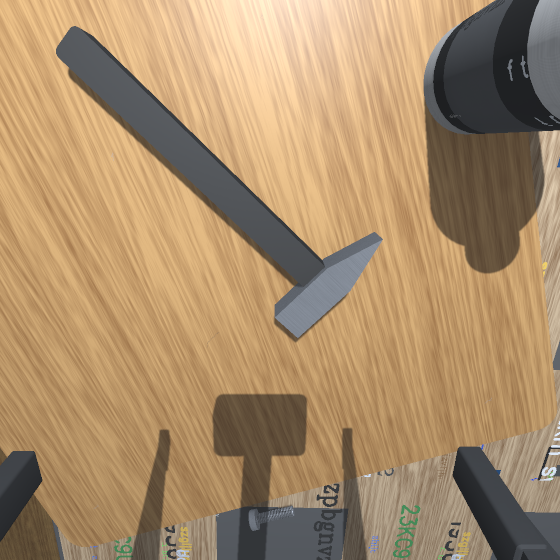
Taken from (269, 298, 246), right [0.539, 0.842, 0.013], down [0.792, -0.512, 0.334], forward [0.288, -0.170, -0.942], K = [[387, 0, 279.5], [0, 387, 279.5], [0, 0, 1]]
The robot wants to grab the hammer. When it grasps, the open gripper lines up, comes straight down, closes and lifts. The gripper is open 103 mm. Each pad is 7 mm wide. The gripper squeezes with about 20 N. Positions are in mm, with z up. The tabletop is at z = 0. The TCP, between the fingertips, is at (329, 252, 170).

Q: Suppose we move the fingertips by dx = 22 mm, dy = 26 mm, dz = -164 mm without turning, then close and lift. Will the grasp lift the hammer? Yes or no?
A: Yes
